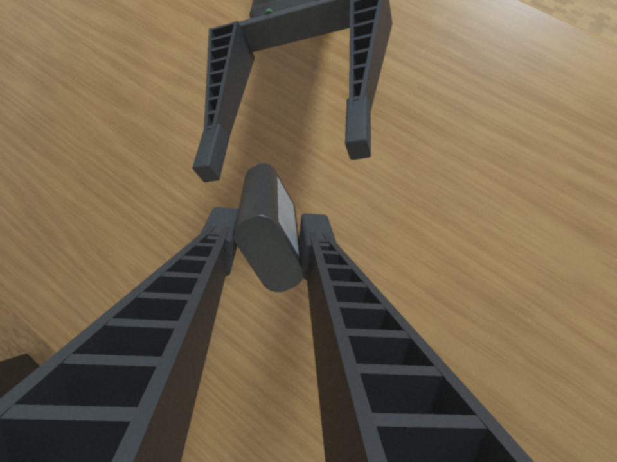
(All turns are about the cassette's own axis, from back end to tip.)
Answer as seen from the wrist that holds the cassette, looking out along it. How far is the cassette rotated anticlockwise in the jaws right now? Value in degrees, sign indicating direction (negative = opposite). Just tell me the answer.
32
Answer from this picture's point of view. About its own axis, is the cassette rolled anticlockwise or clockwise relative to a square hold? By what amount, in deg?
32° anticlockwise
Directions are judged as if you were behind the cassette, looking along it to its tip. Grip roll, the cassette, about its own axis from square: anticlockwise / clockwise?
anticlockwise
